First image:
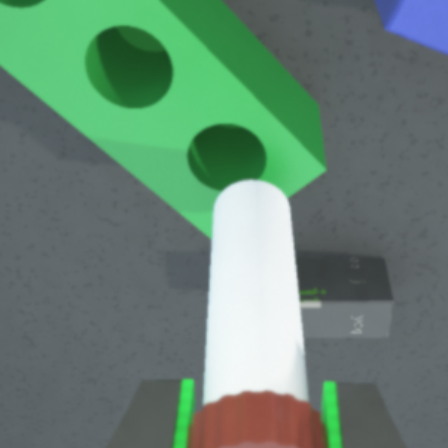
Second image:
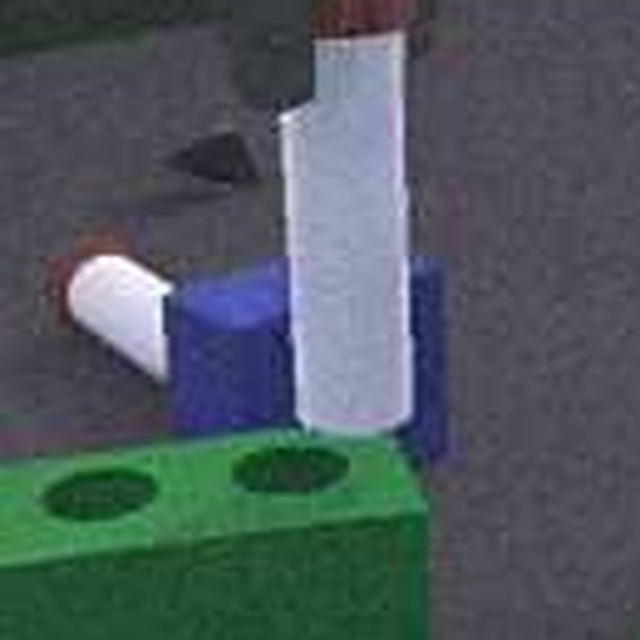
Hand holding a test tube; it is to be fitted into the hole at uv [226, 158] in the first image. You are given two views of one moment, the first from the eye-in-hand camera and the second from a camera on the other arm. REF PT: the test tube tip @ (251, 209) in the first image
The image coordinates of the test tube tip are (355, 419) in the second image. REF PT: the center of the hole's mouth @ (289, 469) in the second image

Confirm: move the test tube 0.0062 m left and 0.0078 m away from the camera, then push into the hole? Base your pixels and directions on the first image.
No. That move goes the wrong way. Move the test tube 0.0062 m left and 0.0078 m toward the camera. Then slide it straight in.
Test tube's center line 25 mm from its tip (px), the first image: (253, 286)
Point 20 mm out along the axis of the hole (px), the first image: (221, 213)
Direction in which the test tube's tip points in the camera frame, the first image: [-0.02, -0.63, 0.78]
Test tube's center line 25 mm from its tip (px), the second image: (348, 254)
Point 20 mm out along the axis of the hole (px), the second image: (281, 343)
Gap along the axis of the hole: 0.0075 m
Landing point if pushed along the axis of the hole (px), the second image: (357, 465)
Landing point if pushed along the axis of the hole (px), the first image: (252, 190)

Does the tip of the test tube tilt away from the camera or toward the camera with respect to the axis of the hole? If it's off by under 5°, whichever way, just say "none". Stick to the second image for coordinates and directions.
none

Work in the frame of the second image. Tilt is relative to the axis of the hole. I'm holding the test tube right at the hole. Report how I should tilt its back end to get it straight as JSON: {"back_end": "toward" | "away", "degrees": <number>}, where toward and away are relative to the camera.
{"back_end": "toward", "degrees": 2}
